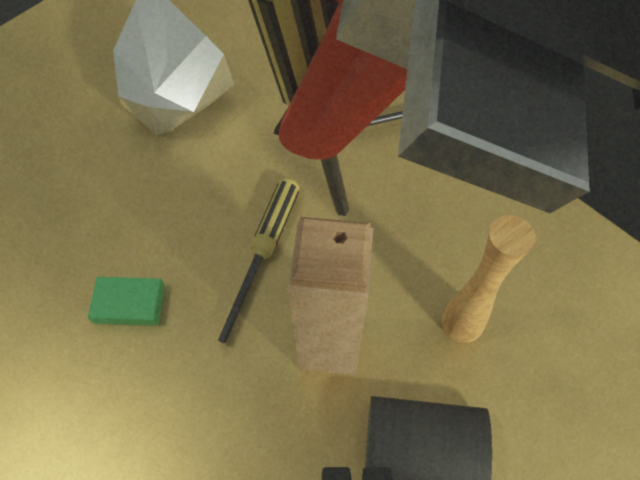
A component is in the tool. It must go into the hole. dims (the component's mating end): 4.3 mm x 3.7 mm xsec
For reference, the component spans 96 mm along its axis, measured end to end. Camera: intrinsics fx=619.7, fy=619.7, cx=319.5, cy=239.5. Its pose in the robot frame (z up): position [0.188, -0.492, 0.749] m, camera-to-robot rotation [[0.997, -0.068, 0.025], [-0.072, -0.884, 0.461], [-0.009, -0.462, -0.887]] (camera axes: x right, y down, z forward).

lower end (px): (342, 210)
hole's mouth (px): (339, 237)
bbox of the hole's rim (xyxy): [332, 231, 346, 243]
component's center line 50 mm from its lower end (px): (318, 116)
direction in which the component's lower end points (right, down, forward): [0.14, 0.36, 0.92]
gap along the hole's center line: 28.0 mm
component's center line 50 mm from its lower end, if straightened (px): (347, 96)
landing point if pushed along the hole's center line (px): (340, 252)
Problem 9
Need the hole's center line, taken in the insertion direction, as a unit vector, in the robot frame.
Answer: [0.00, 0.00, -1.00]
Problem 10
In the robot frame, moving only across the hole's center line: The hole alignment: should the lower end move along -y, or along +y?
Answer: +y
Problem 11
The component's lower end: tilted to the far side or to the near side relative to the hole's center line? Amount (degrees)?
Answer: far side, 6.3°
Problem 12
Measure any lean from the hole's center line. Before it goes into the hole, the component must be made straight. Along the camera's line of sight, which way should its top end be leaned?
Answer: Away from the camera
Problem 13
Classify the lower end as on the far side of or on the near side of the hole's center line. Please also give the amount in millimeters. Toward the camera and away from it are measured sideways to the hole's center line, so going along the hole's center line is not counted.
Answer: near side, 5.9 mm
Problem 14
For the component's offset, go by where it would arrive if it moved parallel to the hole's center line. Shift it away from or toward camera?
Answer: Away
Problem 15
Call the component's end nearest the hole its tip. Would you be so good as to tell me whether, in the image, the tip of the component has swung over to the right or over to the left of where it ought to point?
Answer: It has swung 7.2° over to the right.
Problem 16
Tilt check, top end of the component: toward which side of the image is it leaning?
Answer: Left
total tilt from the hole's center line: 9.6°
